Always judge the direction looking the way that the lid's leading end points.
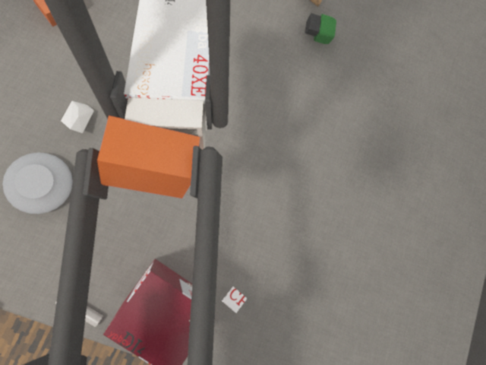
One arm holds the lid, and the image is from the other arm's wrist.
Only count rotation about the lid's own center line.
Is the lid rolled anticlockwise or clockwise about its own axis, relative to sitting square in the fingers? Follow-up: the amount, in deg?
30.0° clockwise

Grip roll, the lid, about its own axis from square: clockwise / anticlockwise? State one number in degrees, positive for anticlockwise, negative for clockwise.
-30.0
